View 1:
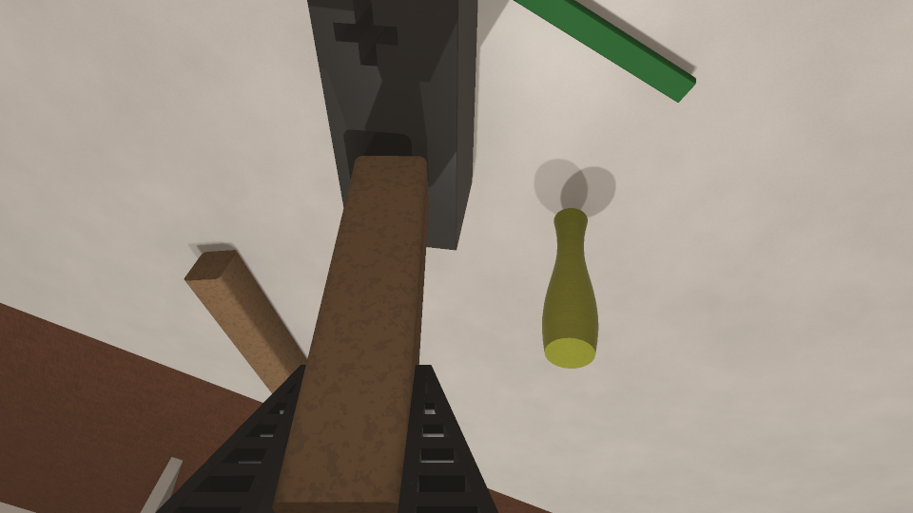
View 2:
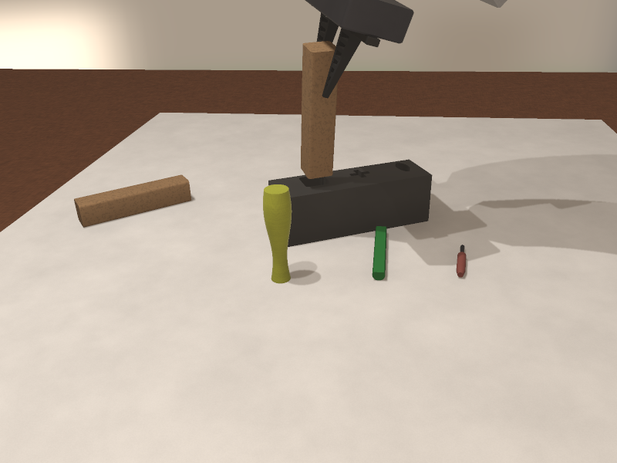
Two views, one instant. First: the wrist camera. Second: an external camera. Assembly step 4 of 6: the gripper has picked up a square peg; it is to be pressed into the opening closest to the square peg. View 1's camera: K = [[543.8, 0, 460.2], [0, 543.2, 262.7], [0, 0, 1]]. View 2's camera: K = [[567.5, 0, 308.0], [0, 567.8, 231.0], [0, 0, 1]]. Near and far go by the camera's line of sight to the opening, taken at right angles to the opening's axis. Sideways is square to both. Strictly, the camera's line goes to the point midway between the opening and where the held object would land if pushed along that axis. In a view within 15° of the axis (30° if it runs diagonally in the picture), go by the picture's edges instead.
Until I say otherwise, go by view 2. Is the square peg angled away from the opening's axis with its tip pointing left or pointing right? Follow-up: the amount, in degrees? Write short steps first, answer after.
Tip at [316, 170]
50 mm back along its center line: [318, 123]
If it were straight, that would be at [315, 120]
The difference has a component of 2.5 px right
At about 1.08 px/mm, that's 2.5 / 1.08 = 2.3 mm
Its rear end leans asin(2.3 / 50) = 3° that way, so its tip points left
So: 3° left
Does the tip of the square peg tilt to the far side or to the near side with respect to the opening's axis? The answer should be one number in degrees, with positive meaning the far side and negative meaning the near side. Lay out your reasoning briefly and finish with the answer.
If it were straight, the square peg would be seen about 69° from end-on
It's seen about 60° from end-on
Its rear end leans 69 - 60 = 9° to the near side, so its tip points to the far side
So: +9
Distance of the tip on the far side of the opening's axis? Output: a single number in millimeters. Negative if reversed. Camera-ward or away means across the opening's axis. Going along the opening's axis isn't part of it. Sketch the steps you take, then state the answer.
View 2: tip at [316, 170], opening at [314, 180]
View 1: tip at [393, 185], opening at [379, 161]
Let g be the gap along the axis, d the offset away from view 2's camera, and s the offset to the right in view 2
s ≈ 2.0 mm
In view 2 it looks 9.2 mm out along the axis: 0.93 g + 0.38 d = 9.2
In view 1 it looks 8.1 mm across the axis (right is positive): -0.99 d - 0.11 s = 8.1
Solving: g = 13.3 mm, d = -8.4 mm
So: -8.4
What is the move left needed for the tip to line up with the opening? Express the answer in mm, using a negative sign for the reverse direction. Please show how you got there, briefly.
Tip at [316, 170], opening at [314, 180]
Gap along the axis ≈ 13.4 mm
Pushed straight in, it lands at [316, 183]
Its miss has a component of 2.1 px right
Scale that way ≈ 1.01 px/mm
Offset = 2.1 / 1.01 = 2.1 mm
So: +2.1
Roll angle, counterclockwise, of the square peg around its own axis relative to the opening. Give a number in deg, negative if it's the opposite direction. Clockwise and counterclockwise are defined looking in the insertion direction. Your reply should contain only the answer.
0
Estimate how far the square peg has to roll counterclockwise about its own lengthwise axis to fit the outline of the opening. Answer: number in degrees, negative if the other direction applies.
0
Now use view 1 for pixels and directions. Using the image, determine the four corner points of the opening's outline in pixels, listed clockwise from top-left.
[342, 128], [410, 134], [414, 192], [351, 185]
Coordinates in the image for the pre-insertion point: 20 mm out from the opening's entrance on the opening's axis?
[365, 192]
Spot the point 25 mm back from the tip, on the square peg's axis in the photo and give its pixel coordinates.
[386, 229]
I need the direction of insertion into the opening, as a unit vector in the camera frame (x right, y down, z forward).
[0.15, -0.69, 0.71]
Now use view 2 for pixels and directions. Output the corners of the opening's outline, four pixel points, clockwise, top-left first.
[298, 177], [322, 174], [331, 183], [306, 187]
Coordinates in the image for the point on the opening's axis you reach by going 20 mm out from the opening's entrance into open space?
[314, 161]
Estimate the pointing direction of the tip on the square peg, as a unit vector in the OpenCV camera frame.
[-0.02, 0.81, 0.58]
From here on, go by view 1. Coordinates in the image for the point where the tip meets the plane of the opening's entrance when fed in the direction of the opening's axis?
[401, 165]
